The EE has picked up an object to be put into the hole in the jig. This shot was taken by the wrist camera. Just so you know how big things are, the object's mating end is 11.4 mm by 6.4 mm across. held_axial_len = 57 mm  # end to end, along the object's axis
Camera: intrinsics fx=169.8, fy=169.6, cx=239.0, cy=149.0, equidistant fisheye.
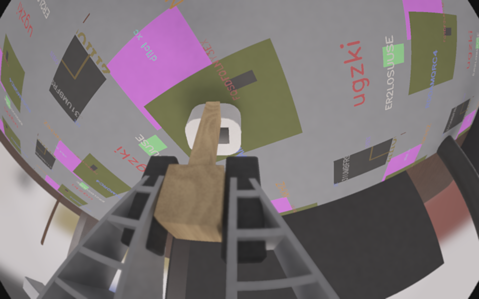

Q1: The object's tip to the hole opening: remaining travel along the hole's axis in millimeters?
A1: 8.1 mm
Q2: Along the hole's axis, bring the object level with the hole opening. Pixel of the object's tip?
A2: (215, 103)
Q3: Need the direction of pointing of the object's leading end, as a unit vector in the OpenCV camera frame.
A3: [0.00, -0.70, 0.72]
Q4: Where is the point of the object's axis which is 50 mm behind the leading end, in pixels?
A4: (196, 209)
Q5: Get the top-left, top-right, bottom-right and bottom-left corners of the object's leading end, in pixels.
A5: (206, 101), (219, 101), (221, 121), (208, 121)
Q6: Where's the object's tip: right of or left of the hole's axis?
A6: left
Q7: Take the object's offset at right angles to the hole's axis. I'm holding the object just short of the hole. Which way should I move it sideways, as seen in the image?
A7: Right.
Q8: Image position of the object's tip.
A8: (214, 111)
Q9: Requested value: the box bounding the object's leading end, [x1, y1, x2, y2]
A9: [206, 101, 221, 121]
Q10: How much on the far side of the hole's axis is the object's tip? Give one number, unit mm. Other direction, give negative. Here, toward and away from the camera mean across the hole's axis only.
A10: -21.0
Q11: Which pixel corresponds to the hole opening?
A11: (222, 135)
